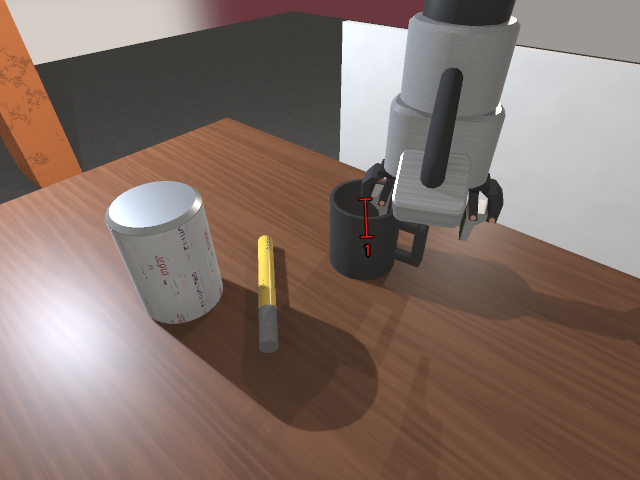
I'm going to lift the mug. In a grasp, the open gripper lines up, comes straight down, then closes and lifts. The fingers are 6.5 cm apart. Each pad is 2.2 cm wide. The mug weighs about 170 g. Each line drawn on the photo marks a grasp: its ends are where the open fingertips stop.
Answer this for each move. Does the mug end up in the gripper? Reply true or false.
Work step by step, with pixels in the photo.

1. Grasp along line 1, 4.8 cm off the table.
Open fingertips: (366, 236) and (365, 199)
Way in: a finger hits the mug at (381, 215).
Answer: false
